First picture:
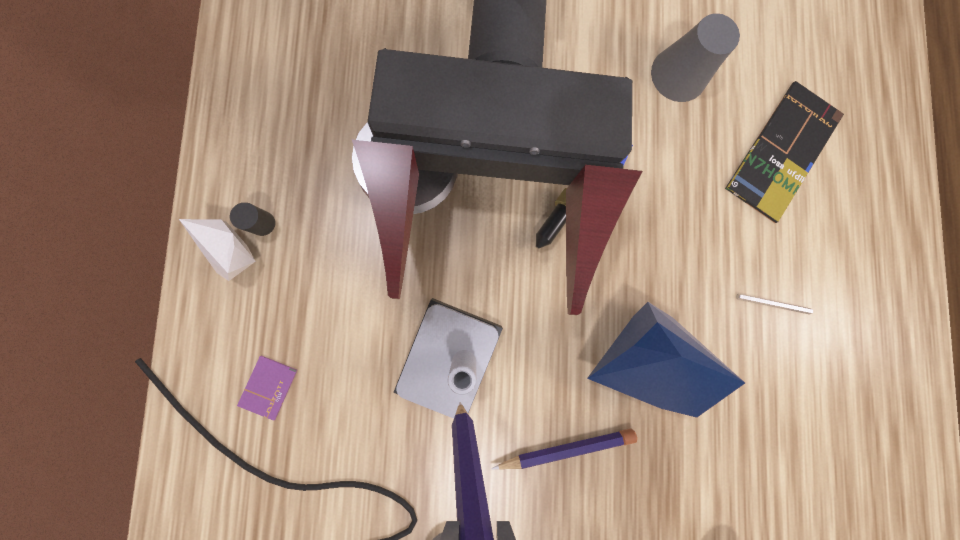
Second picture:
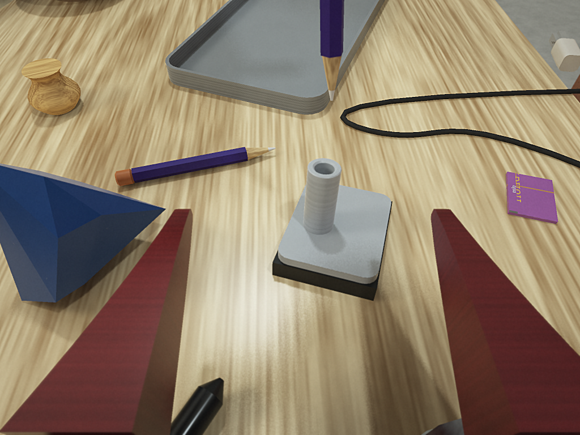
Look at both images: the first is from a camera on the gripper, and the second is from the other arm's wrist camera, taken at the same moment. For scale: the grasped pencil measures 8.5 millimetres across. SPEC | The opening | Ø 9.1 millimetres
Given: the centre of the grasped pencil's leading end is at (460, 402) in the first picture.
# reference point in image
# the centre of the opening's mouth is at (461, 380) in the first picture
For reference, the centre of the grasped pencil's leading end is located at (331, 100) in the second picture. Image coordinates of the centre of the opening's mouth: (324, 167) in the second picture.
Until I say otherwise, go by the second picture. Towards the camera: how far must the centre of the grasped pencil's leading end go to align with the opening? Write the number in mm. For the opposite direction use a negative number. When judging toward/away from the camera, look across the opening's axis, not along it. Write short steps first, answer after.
The second picture: leading end at (331, 100), opening at (324, 167)
The first picture: leading end at (460, 402), opening at (461, 380)
Let g be the gap along the axis, d the offset away from the second picture's camera, and s the offset to the right in the second picture
s ≈ -0.3 mm
In the second picture it looks 25.6 mm out along the axis: 0.82 g + 0.57 d = 25.6
In the first picture it looks 9.3 mm out along the axis: 0.32 g + 0.94 d - 0.09 s = 9.3
Solving: g = 31.9 mm, d = -1.0 mm
So: -1.0
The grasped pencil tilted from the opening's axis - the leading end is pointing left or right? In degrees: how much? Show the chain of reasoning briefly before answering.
Leading end at (331, 100)
30 mm back along its center line: (332, 16)
If it were straight, that would be at (341, 17)
The difference has a component of 9.3 px left
At about 2.97 px/mm, that's 9.3 / 2.97 = 3.1 mm
Its rear end leans asin(3.1 / 30) = 6° that way, so its leading end points right
So: right, 6°
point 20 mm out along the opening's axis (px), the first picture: (460, 394)
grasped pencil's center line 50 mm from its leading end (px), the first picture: (468, 473)
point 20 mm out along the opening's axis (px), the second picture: (329, 126)
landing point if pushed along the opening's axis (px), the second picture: (323, 168)
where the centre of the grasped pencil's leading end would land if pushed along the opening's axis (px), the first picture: (462, 378)
